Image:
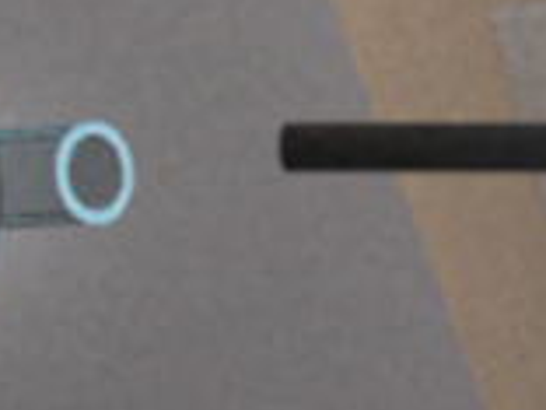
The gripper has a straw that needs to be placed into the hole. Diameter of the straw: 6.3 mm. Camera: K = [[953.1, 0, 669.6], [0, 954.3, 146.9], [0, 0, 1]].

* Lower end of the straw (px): x=288, y=147
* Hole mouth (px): x=96, y=172
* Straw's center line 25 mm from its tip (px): x=492, y=147
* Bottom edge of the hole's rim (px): x=99, y=212
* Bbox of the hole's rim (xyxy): [66, 133, 124, 212]
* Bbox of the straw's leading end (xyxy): [277, 121, 299, 172]
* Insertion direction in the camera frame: [-0.99, 0.07, 0.14]
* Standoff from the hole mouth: 26.1 mm
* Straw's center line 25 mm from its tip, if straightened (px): x=484, y=132
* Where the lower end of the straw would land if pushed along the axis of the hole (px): x=95, y=161
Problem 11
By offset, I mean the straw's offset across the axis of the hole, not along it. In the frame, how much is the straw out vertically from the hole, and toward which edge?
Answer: 1.4 mm, toward the top edge
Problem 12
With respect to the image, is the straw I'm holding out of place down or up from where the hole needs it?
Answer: up
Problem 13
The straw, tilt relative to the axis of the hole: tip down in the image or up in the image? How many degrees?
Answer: Up, 4.1°
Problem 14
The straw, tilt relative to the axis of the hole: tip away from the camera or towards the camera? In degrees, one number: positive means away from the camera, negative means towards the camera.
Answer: -6.7
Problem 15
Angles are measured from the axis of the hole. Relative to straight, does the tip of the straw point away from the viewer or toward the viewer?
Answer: toward
